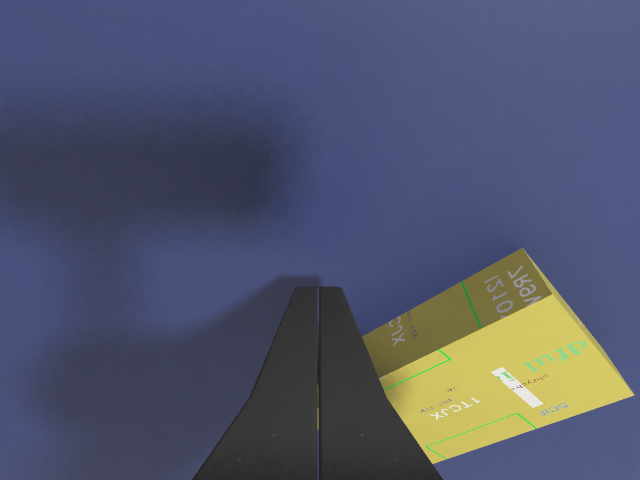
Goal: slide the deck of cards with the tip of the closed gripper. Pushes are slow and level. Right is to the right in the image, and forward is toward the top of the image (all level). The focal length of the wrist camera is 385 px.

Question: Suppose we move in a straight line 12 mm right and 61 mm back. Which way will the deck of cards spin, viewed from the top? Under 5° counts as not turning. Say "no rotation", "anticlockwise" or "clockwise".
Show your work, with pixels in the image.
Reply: The push goes from (318, 292) to (350, 402).
In the image, it goes mostly down.
The center of mass is at (451, 382). Projected to the push's height, it's at (453, 389).
The push's line passes left of the center of mass.
Pushing down, left of the center of mass, turns it counterclockwise.
Answer: anticlockwise
